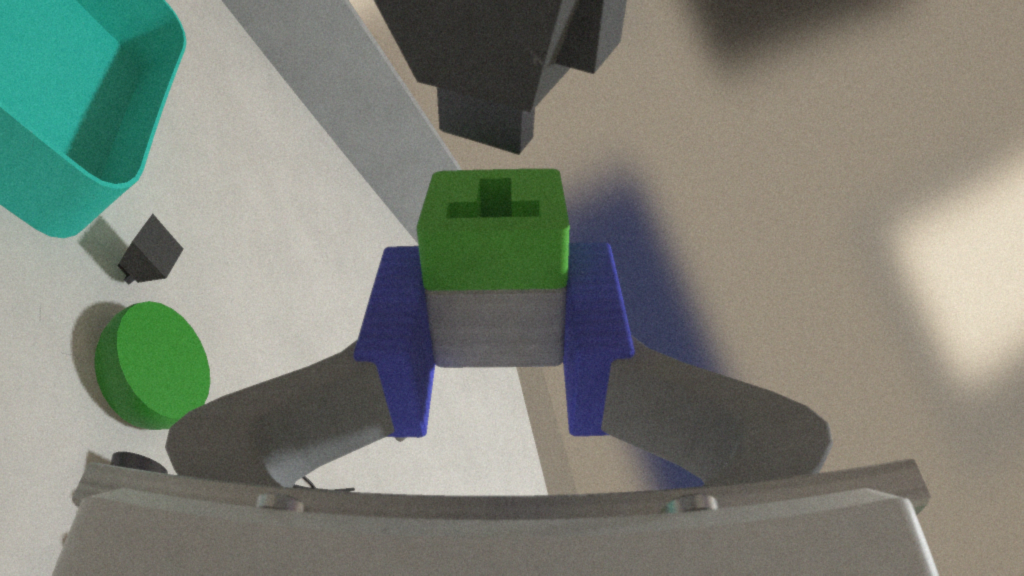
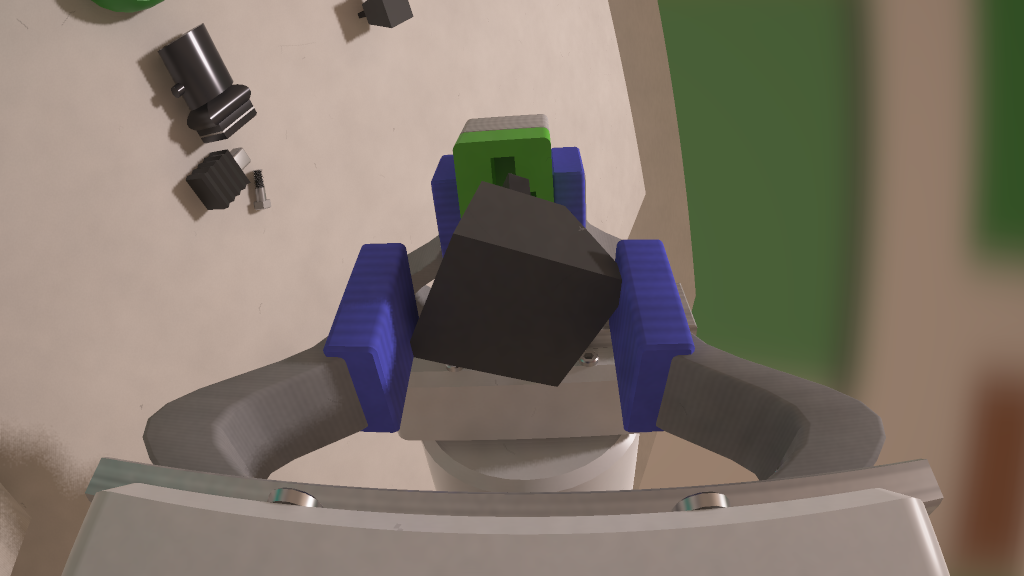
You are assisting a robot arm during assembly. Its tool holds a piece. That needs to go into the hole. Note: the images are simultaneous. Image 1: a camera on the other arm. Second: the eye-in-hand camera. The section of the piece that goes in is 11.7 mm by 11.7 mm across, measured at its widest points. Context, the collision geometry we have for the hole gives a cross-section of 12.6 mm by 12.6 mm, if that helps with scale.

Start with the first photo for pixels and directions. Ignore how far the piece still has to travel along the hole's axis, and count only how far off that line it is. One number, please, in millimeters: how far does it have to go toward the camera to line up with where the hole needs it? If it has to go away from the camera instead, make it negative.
+1.1 mm

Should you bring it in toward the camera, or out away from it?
In toward the camera

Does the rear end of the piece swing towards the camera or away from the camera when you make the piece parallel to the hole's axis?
away

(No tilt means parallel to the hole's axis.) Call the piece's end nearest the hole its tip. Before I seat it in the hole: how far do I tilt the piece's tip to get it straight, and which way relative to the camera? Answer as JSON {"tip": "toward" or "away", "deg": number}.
{"tip": "toward", "deg": 16}

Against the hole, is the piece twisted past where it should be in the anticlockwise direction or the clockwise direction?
clockwise

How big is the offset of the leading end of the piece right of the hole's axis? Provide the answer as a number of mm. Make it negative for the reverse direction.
1.1

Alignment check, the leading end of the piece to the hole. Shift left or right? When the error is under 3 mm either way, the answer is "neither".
neither

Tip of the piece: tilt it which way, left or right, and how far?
2° to the right

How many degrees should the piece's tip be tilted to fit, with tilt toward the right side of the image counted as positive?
2°

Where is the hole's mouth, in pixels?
[494, 196]

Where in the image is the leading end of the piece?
[499, 121]

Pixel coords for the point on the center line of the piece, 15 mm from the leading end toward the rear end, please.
[501, 20]

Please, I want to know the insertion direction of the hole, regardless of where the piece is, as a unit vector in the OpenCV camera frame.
[0.02, 0.81, 0.58]

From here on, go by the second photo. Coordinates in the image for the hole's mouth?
[504, 186]

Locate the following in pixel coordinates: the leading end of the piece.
[507, 199]

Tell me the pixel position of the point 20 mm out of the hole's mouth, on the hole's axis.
[499, 224]

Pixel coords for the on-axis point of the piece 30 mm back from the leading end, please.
[513, 318]

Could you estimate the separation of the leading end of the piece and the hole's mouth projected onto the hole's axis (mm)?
10.7 mm

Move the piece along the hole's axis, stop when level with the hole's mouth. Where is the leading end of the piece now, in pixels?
[509, 180]

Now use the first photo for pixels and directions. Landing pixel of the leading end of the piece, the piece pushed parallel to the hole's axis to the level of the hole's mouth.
[501, 192]

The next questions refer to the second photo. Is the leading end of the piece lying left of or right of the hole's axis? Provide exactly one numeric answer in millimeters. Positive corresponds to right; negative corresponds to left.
0.8

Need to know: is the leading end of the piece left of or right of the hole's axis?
right
